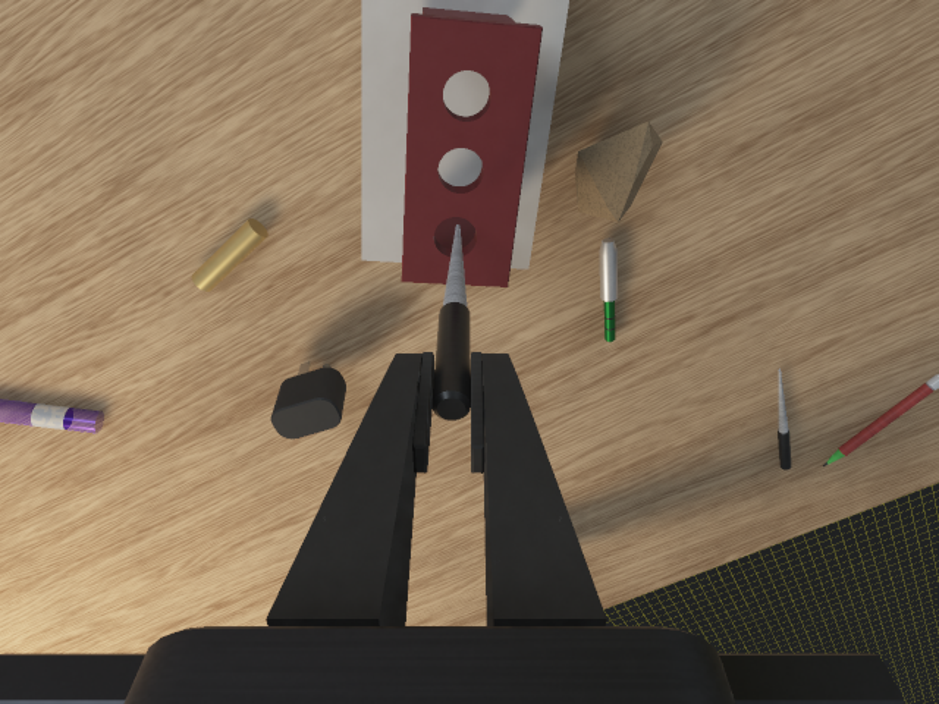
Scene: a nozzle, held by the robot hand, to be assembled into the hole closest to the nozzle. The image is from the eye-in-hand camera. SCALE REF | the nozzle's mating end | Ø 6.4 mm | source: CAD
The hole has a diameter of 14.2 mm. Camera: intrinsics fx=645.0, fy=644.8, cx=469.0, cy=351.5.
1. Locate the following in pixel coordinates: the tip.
x=458, y=226
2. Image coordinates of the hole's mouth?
x=455, y=237
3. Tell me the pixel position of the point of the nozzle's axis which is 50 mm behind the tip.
x=455, y=306
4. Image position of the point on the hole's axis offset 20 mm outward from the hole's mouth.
x=458, y=263
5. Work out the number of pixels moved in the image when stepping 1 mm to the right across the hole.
3.1
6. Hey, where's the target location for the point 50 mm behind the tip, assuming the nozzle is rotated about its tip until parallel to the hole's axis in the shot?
x=468, y=302
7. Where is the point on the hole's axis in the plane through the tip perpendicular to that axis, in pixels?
x=456, y=247
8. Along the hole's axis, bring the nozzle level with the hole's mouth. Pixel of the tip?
x=456, y=216
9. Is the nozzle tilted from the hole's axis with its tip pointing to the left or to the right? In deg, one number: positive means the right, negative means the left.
4
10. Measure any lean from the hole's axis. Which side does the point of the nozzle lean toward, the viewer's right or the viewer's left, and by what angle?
The viewer's right, 4°
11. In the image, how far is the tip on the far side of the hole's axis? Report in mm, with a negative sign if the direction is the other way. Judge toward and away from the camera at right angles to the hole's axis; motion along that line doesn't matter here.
-7
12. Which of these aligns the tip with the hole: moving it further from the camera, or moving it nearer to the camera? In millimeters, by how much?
Further, 7 mm
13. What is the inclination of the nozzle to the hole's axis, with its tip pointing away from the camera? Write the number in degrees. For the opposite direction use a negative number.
-1
